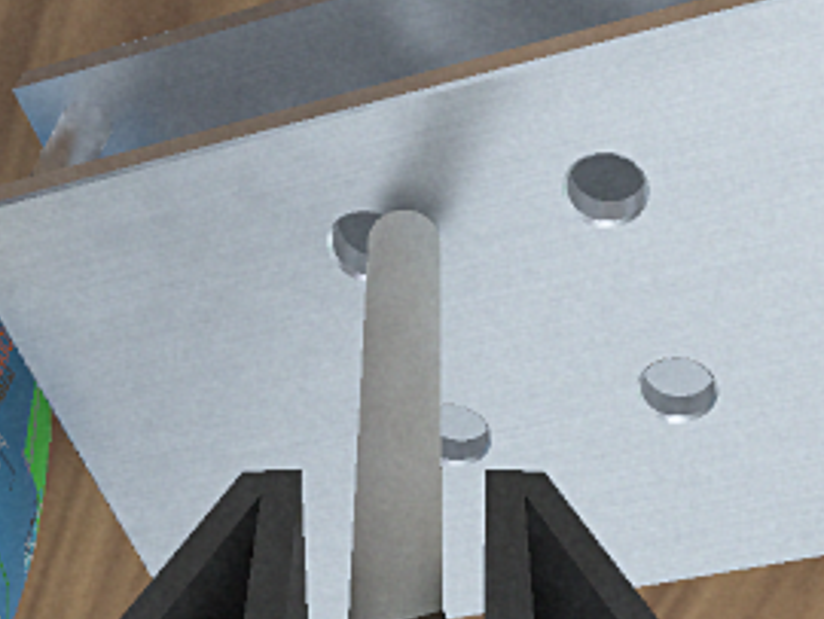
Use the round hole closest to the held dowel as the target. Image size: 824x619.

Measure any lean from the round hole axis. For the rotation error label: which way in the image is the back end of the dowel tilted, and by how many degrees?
Right, 7°
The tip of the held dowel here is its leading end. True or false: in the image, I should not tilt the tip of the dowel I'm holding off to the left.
True
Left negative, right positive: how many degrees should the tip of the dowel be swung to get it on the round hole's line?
7°
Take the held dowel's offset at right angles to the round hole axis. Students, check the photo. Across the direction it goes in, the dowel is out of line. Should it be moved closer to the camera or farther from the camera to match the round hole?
Farther
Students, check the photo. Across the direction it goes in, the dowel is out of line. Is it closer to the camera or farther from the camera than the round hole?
Closer
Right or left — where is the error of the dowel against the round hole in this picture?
Right
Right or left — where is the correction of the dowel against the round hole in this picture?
Left
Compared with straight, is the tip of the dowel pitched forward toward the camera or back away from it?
The tip is pitched back away from the camera.
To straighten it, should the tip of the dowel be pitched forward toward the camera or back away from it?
The tip should be pitched forward toward the camera.
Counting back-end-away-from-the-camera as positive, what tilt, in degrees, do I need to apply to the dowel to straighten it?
8 degrees
